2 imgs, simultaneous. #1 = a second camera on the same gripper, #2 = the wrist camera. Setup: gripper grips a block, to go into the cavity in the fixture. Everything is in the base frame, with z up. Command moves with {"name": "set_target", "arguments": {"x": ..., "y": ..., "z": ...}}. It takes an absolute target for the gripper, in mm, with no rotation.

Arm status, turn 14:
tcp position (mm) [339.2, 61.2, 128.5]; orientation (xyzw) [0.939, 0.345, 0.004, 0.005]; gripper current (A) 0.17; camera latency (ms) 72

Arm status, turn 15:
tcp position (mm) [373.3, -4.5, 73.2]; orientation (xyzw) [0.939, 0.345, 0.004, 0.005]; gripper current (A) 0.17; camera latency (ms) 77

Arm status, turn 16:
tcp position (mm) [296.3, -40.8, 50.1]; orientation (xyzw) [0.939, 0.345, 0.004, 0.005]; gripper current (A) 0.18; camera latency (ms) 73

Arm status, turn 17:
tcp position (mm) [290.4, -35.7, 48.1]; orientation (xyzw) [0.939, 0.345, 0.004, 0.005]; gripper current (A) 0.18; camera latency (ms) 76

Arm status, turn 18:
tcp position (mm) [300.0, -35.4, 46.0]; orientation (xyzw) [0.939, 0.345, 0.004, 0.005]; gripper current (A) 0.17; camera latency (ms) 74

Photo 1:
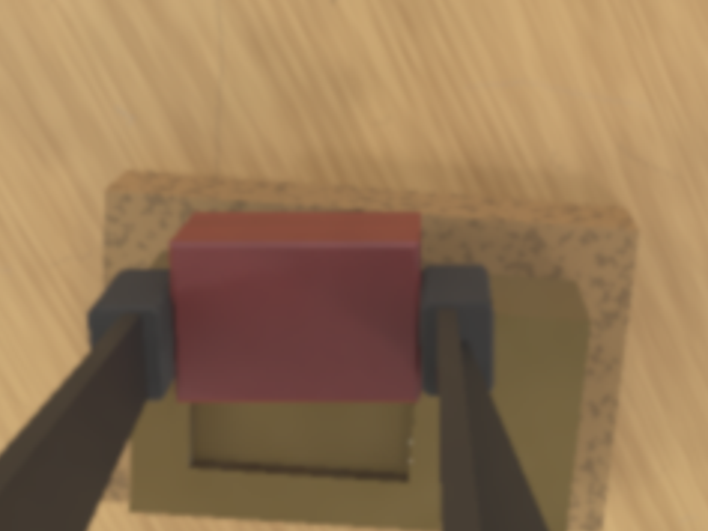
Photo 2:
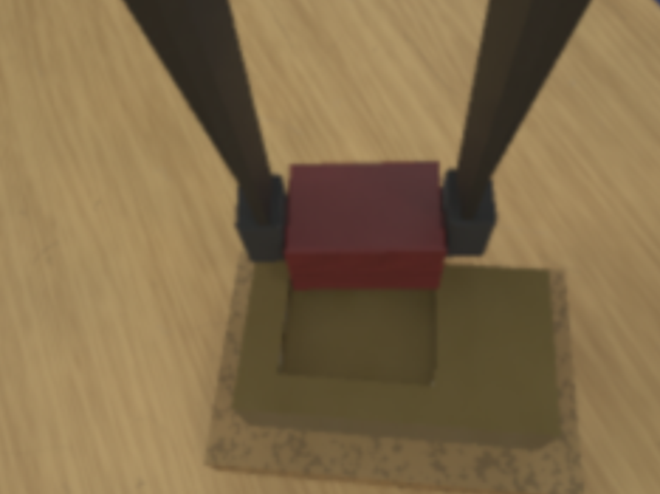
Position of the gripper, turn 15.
[373.3, -4.5, 73.2]
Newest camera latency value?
74 ms
